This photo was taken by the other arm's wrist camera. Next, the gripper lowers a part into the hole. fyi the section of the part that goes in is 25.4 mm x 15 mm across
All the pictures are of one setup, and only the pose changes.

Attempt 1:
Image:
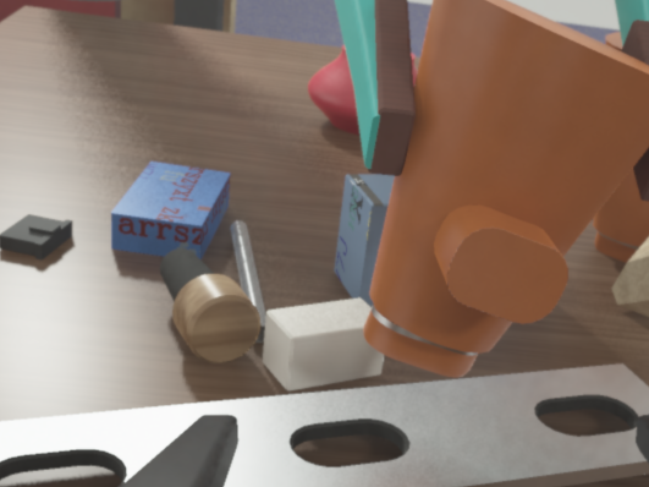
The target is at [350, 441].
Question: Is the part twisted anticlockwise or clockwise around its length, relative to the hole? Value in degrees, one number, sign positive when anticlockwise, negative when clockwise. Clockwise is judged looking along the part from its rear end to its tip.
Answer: -18
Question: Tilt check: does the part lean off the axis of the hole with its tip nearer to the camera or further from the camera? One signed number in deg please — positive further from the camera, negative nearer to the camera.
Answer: -6
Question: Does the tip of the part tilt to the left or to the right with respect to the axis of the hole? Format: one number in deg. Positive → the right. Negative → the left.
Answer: -14
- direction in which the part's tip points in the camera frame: [-0.37, 0.82, 0.44]

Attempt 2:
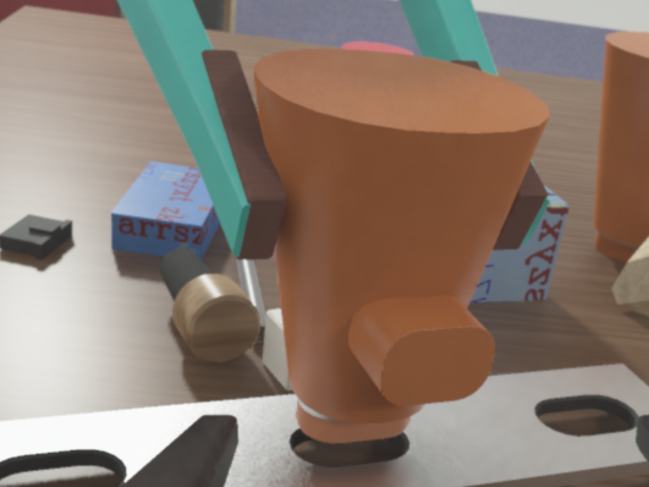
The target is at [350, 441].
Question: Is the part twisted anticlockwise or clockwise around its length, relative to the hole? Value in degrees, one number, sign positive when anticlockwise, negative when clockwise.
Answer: 0
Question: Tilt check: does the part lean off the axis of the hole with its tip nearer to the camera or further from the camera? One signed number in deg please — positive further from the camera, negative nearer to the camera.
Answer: 0
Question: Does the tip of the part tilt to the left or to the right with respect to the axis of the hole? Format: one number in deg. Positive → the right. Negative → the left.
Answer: 0
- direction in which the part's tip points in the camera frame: [-0.13, 0.84, 0.53]

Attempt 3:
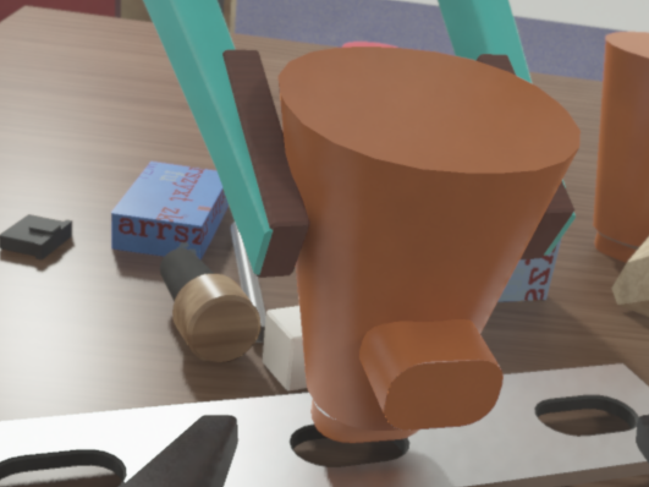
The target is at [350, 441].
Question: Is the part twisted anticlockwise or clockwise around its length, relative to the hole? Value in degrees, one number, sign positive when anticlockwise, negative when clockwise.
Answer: -5
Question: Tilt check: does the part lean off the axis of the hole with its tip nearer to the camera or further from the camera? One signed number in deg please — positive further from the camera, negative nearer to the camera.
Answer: +7
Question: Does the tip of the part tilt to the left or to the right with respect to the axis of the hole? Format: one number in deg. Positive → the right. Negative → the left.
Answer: -2
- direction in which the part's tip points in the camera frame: [-0.15, 0.76, 0.63]

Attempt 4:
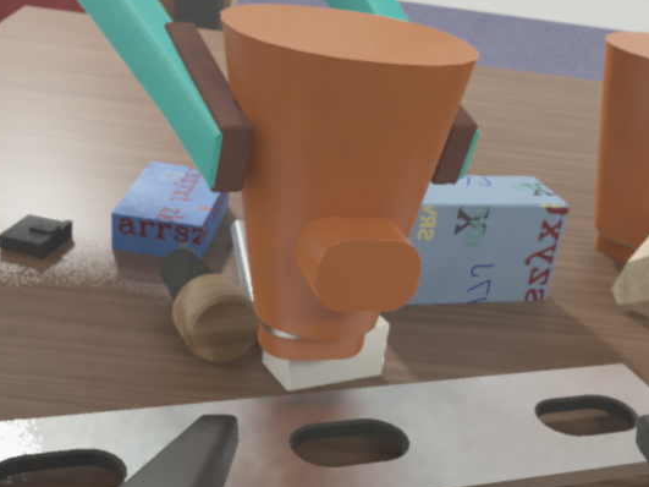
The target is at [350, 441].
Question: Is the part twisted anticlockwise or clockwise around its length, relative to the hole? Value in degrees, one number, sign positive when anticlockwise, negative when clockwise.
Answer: -4
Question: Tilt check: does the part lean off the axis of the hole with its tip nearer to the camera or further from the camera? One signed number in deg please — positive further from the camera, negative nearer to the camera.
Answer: -1
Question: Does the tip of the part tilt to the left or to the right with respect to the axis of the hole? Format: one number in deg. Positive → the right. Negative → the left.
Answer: -1
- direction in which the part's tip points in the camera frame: [-0.14, 0.85, 0.51]

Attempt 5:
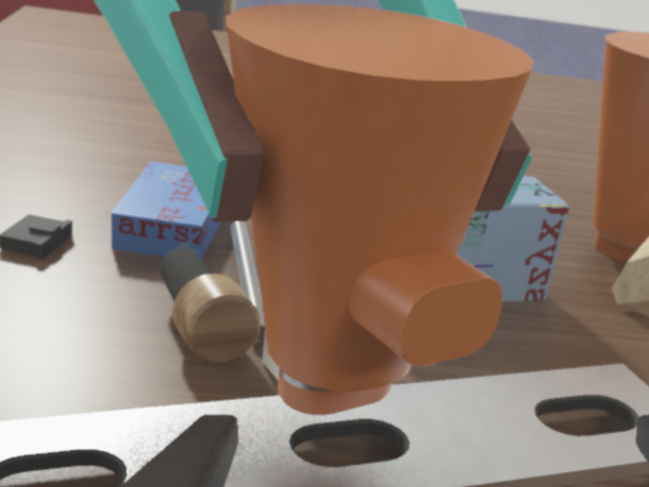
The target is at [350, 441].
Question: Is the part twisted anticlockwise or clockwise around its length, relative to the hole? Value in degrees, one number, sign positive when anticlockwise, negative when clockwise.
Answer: +13
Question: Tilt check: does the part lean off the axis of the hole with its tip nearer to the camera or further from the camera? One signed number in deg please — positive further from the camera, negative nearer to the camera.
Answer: 0
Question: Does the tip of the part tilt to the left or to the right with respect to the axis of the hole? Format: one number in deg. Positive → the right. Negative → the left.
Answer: 0
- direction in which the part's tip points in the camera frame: [-0.13, 0.84, 0.53]

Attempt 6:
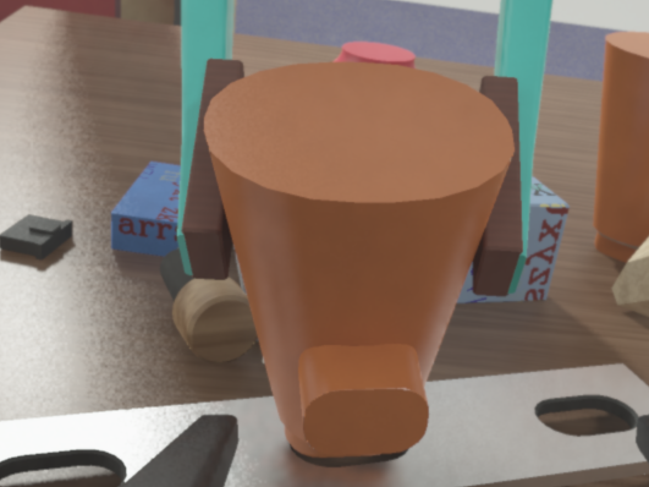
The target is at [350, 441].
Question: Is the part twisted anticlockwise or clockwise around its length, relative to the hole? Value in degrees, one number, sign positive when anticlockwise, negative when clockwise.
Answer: -14
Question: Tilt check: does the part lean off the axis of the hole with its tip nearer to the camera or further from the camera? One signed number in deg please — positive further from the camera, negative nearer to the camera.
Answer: +10
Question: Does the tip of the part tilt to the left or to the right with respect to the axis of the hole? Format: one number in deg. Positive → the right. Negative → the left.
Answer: +4
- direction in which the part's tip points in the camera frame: [-0.05, 0.74, 0.67]

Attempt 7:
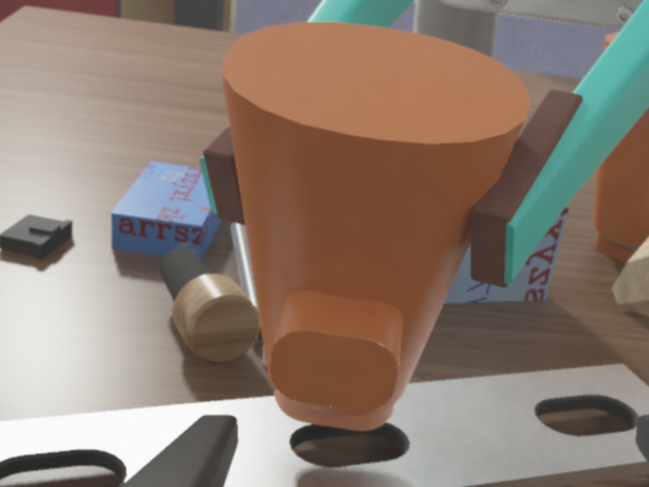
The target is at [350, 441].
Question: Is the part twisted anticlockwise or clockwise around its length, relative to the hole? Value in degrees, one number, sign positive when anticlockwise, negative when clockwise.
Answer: -25
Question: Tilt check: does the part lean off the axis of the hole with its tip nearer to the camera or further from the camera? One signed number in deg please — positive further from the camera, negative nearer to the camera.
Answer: +7
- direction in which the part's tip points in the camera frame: [-0.12, 0.77, 0.63]

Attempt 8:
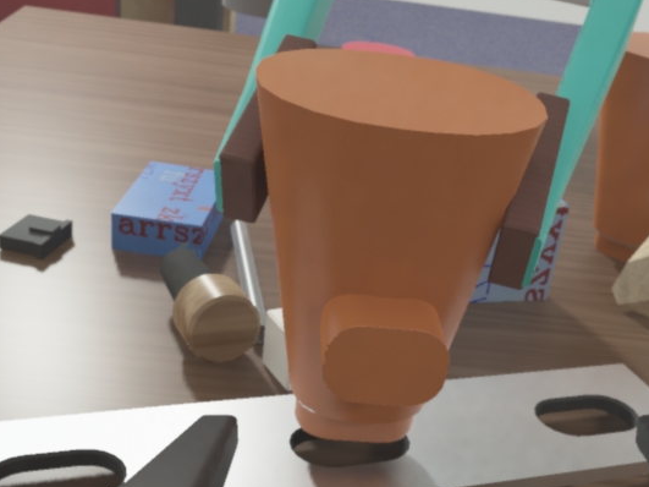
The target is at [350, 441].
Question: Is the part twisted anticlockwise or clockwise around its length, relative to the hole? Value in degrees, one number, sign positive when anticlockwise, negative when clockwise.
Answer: -17
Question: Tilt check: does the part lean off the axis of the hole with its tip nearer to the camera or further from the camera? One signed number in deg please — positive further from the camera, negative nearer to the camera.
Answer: 0
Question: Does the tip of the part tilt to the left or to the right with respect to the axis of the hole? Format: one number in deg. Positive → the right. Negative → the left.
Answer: 0
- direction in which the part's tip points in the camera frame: [-0.13, 0.84, 0.53]
